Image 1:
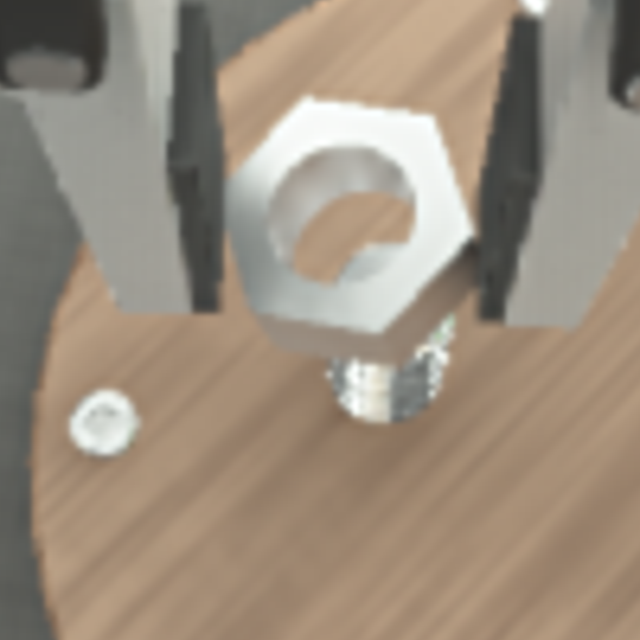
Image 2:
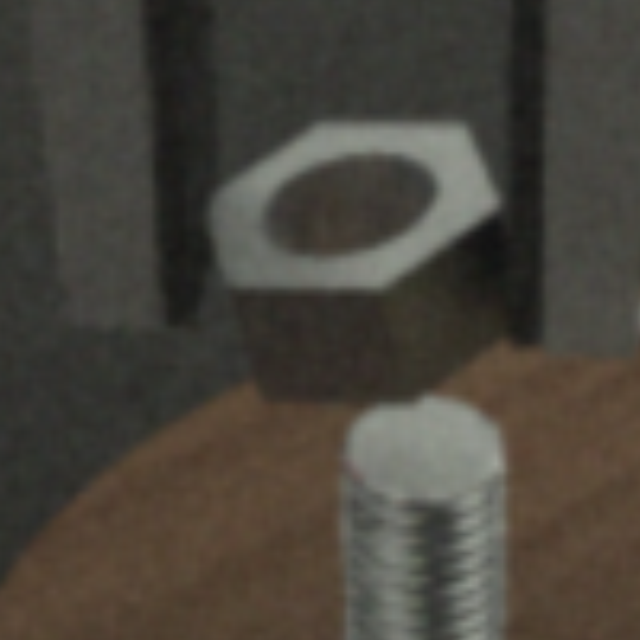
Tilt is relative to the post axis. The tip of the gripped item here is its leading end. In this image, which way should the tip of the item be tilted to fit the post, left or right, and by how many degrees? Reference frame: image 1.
Left, 11.5 degrees
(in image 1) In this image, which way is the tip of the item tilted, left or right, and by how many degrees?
Right, 11.5 degrees
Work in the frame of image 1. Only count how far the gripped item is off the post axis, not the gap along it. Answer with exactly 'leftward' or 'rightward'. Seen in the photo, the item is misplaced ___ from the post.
leftward
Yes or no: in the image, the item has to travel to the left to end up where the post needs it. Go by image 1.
No
